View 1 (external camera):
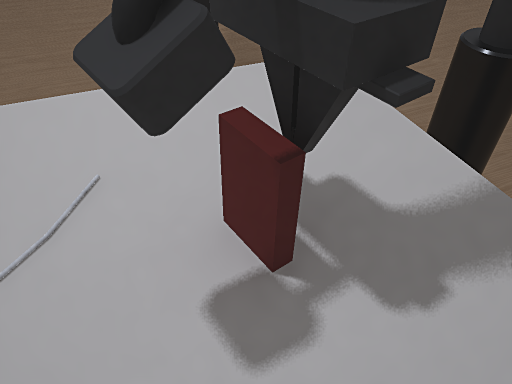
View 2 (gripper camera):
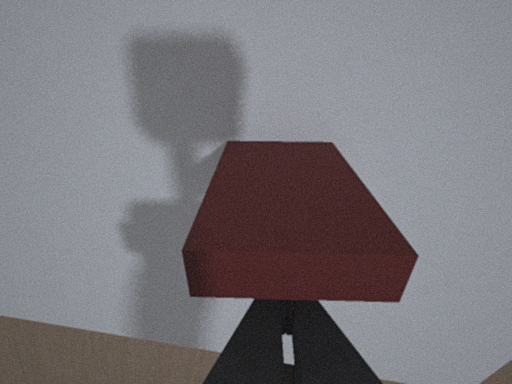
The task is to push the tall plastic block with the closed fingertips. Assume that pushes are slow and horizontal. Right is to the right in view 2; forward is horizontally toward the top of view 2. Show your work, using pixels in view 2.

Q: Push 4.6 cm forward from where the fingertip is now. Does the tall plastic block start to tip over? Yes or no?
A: Center of mass: (284, 194)
Path: (283, 285) to (291, 176)
The push is 6.0 cm up, and the edge of the base is 0.8 cm past the center of mass.
Tipping takes table friction over about 0.1, and most tables have more.
Answer: Yes
